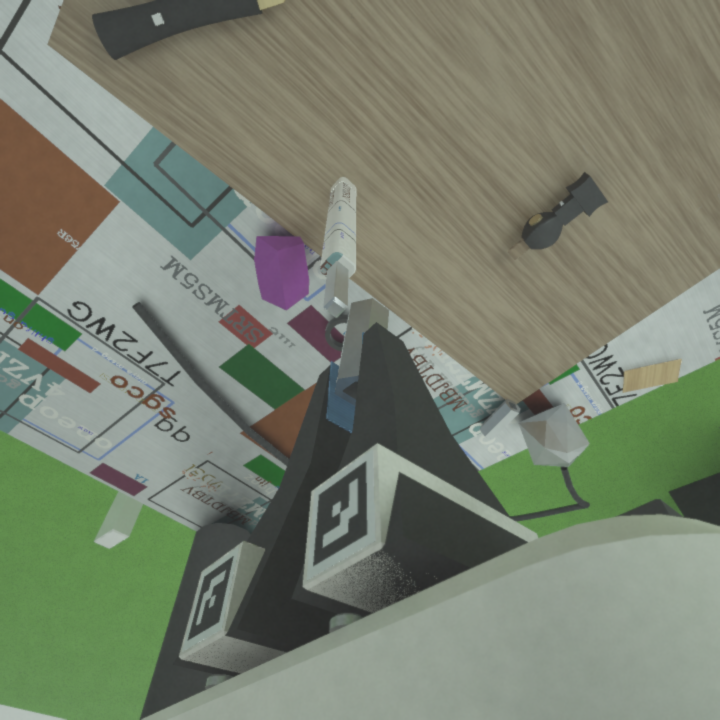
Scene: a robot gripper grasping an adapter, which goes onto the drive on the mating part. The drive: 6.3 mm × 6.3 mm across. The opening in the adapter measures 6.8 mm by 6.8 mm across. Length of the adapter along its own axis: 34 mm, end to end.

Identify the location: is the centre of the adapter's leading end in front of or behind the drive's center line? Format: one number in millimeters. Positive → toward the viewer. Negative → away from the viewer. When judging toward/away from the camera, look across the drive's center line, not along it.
0
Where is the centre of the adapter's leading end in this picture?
[368, 314]
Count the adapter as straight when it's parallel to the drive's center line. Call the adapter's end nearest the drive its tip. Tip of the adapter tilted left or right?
Right
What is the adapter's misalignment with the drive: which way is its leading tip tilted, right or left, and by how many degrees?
Right, 6 degrees
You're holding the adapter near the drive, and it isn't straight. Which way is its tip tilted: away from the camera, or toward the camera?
toward
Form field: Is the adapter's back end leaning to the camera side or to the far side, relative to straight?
The back end leans 9° to the far side.
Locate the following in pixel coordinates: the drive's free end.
[335, 308]
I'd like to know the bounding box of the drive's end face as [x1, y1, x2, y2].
[324, 299, 345, 317]
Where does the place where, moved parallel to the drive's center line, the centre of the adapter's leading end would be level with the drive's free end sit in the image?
[368, 310]
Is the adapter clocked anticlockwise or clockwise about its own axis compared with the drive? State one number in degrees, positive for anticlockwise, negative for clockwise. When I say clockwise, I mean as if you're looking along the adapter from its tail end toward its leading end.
2
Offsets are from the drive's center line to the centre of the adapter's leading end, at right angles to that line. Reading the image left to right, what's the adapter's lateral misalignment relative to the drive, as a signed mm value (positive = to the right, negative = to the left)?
+11 mm
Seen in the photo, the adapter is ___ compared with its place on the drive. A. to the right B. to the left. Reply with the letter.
A
